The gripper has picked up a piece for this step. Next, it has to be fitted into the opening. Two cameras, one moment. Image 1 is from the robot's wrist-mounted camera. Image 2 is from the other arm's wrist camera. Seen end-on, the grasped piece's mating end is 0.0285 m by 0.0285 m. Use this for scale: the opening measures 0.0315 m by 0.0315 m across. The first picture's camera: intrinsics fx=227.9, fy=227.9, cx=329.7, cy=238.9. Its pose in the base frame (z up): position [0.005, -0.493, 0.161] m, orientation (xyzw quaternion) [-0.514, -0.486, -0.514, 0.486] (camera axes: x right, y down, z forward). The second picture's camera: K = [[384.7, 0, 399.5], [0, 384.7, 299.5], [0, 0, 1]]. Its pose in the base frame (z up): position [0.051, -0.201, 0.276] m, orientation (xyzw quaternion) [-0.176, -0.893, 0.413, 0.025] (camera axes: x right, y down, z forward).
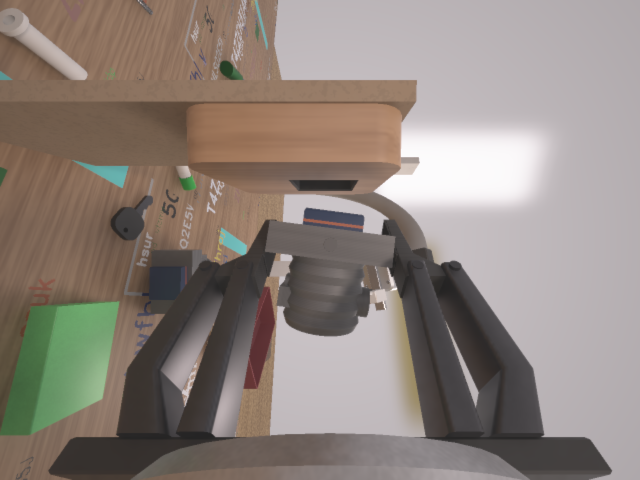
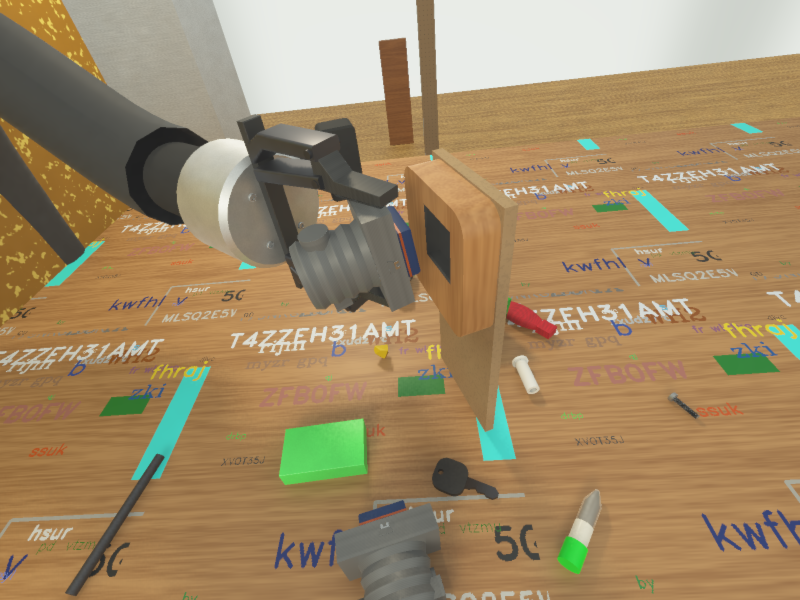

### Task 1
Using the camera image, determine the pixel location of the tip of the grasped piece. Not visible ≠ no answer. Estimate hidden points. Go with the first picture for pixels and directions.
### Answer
(334, 213)
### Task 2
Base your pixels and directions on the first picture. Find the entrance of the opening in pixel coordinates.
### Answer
(324, 186)
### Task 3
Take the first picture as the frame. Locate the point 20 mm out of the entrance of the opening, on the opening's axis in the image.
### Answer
(324, 222)
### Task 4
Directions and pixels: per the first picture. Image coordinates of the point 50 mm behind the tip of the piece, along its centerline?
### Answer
(322, 305)
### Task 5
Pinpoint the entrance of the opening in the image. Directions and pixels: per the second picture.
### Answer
(437, 244)
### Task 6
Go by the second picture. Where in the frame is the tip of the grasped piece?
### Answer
(407, 238)
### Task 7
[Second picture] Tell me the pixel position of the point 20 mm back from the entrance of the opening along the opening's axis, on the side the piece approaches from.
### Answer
(403, 254)
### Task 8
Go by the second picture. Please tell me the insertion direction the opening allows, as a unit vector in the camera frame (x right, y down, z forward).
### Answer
[0.94, -0.29, 0.19]
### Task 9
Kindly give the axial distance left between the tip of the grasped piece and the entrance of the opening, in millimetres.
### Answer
15.1 mm
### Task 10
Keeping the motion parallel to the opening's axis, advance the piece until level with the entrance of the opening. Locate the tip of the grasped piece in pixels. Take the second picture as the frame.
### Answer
(432, 231)
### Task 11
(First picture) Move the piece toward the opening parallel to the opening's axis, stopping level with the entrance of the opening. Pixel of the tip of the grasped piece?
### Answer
(334, 184)
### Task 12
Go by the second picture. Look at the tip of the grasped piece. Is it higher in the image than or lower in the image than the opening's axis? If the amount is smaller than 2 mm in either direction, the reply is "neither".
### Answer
Higher
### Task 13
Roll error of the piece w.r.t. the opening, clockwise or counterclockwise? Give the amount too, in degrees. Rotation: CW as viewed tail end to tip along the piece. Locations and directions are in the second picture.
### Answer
0 degrees
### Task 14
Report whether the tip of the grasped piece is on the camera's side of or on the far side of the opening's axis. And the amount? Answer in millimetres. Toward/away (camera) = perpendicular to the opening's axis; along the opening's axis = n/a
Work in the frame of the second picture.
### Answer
Far side, 1.5 mm
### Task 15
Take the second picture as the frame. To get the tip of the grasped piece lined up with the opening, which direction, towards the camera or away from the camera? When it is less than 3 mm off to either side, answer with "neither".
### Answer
neither
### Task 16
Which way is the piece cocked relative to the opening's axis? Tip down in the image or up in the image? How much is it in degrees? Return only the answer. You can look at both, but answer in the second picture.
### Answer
Up, 6 degrees
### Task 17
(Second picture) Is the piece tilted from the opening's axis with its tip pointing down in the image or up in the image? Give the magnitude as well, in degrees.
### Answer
Up, 6 degrees
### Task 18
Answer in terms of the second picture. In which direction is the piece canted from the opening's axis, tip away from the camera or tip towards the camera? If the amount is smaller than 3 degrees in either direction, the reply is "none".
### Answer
Towards
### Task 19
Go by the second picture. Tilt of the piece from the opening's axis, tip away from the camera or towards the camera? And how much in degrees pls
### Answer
Towards, 5 degrees
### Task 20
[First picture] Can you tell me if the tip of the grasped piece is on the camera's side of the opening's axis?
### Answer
Yes
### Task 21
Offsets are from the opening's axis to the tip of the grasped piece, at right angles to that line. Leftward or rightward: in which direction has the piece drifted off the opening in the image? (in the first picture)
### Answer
Rightward
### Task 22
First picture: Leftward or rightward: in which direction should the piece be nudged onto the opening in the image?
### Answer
Leftward
